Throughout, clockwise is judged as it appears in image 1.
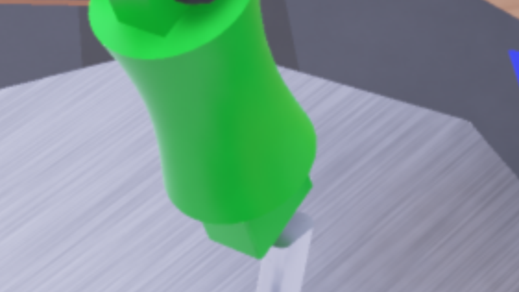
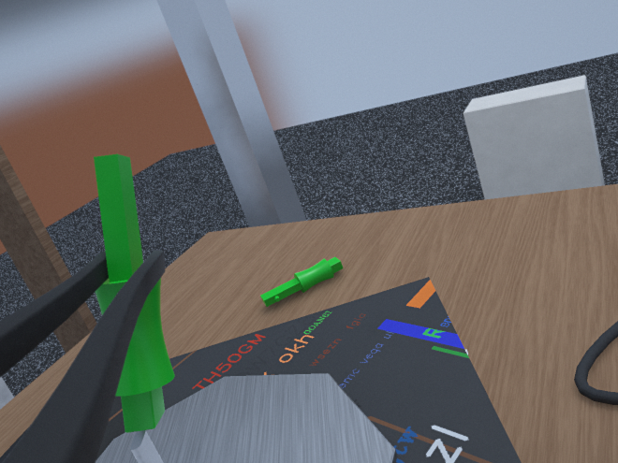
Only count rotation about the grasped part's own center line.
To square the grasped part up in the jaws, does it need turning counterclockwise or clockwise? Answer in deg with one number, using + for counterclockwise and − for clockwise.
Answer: -2.3
